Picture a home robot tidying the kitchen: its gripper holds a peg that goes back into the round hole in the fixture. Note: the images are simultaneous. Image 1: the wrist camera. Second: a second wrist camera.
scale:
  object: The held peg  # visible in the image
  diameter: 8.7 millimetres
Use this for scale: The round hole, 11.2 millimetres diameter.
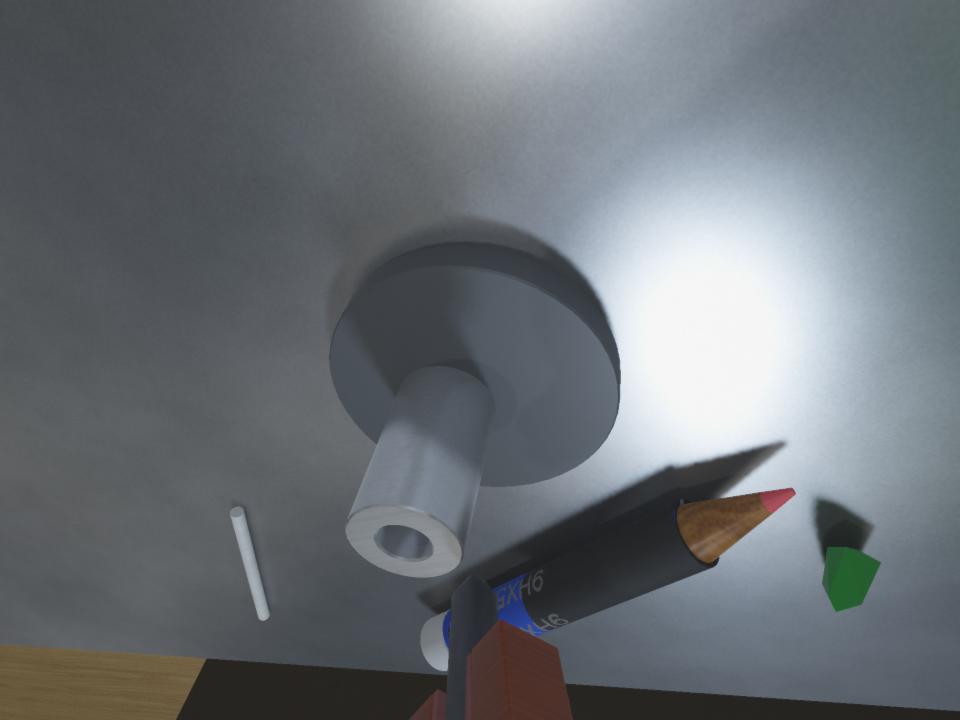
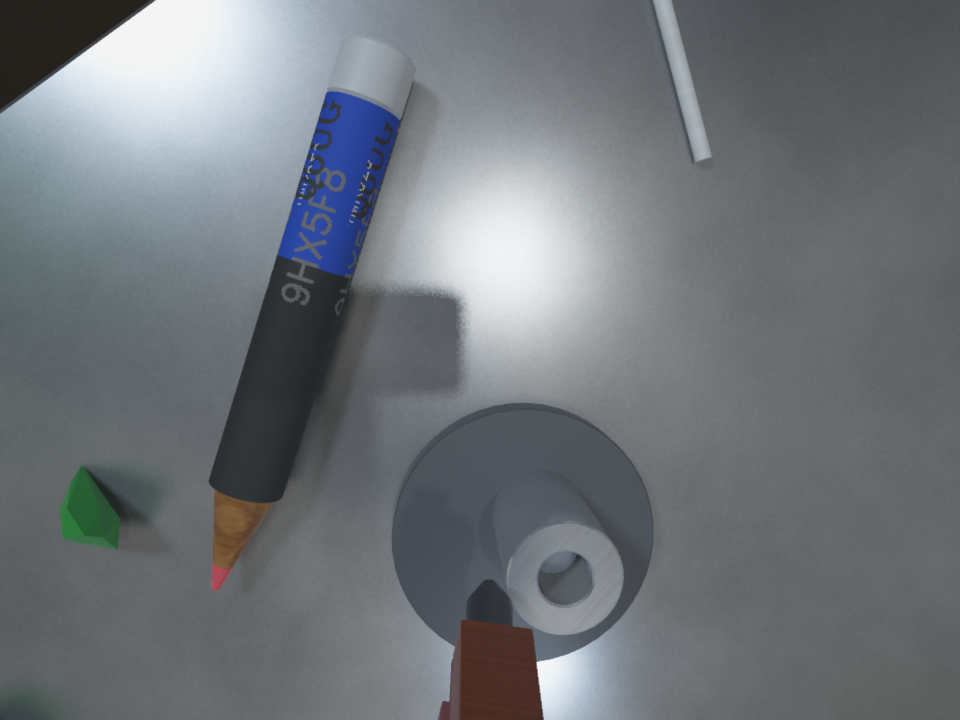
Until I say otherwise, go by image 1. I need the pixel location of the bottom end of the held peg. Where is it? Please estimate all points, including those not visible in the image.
(474, 581)
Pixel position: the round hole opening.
(403, 543)
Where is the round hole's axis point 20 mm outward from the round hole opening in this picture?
(373, 642)
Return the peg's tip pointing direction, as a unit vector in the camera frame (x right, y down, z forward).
[0.00, -0.41, 0.91]
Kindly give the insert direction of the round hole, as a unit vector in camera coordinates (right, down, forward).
[0.17, -0.64, 0.75]
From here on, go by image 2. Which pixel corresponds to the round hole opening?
(565, 579)
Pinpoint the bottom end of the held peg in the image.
(488, 585)
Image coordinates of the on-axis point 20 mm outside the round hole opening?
(586, 629)
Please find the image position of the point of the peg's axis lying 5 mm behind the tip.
(489, 604)
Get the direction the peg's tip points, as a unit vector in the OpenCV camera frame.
[0.00, -0.41, 0.91]
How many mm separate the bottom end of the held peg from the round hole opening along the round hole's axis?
2.0 mm
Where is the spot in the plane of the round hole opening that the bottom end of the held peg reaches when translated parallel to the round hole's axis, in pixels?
(488, 581)
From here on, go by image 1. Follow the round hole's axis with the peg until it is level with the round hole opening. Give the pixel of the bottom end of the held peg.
(476, 571)
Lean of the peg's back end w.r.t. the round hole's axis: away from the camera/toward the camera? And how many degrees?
toward, 18°
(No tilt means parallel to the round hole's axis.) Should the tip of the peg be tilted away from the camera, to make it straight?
No
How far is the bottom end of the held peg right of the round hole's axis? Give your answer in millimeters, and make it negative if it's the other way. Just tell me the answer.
15.2
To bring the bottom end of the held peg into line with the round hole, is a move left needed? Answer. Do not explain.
yes
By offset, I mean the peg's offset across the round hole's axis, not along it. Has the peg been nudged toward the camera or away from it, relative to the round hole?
Away from it
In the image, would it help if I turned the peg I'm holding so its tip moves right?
Yes
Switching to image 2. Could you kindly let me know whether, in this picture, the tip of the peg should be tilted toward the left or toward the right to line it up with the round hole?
The tip should be tilted toward the left.
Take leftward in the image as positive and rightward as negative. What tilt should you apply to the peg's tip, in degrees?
8°
